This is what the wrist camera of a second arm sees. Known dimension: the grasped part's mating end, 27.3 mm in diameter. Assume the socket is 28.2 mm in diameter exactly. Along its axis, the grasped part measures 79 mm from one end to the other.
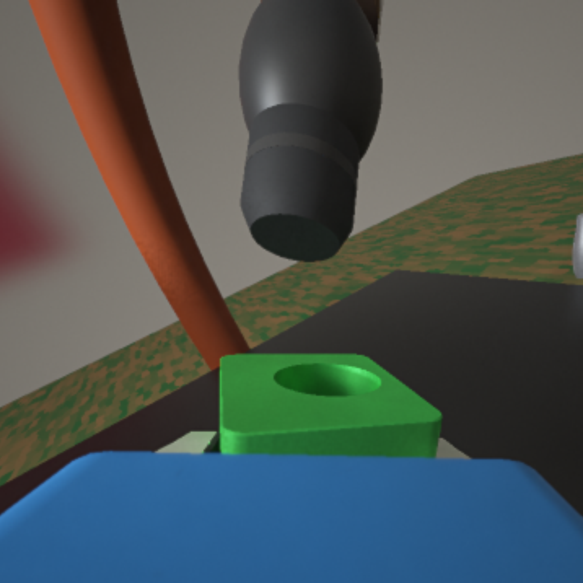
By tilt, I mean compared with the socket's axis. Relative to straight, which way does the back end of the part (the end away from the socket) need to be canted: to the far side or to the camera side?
Camera side
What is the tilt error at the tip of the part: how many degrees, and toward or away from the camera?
27° toward the camera
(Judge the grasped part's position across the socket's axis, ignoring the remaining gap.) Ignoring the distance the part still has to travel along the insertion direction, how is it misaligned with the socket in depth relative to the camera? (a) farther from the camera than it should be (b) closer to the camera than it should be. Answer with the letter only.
a
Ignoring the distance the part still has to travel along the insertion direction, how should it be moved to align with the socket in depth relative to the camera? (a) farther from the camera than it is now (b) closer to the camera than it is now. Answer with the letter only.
b
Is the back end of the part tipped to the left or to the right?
right
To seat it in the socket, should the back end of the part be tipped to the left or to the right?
left
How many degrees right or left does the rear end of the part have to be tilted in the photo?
3° left.
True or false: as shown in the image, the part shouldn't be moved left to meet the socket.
True
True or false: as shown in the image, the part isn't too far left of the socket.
False
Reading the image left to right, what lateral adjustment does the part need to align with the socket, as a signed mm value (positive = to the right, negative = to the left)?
+9.4 mm
